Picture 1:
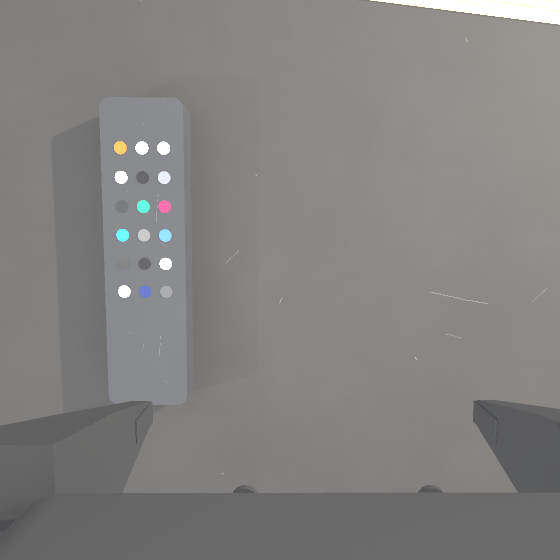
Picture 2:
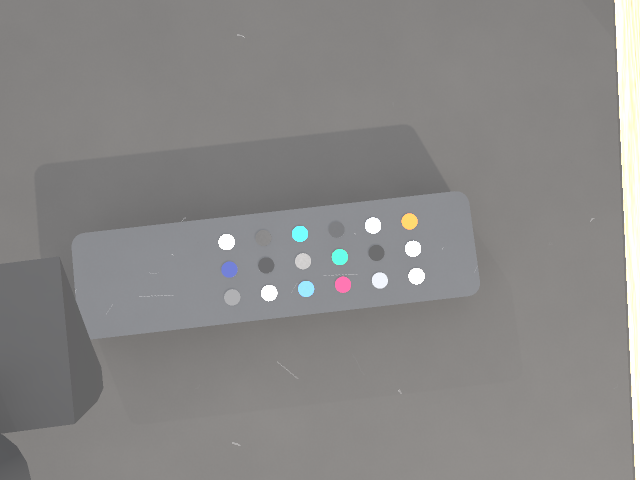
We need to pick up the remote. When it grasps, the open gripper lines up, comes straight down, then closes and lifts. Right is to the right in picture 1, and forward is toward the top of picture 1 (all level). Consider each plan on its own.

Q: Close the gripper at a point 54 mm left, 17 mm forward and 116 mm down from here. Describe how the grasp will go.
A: A finger hits the remote on the way in.

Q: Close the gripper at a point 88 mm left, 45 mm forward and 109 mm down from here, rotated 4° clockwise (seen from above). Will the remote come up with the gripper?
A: Yes

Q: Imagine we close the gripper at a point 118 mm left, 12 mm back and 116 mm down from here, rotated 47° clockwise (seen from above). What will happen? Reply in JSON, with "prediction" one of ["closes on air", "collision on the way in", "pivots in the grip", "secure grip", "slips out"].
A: {"prediction": "slips out"}

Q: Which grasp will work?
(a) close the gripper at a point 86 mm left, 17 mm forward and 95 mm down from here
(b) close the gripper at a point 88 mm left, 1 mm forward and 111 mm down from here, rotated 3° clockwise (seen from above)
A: (b)

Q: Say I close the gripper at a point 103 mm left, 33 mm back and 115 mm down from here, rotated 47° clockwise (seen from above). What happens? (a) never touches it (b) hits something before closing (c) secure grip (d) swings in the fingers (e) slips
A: e

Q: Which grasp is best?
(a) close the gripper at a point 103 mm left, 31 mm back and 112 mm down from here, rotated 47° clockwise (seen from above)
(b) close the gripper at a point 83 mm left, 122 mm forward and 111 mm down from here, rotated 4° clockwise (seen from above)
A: (b)
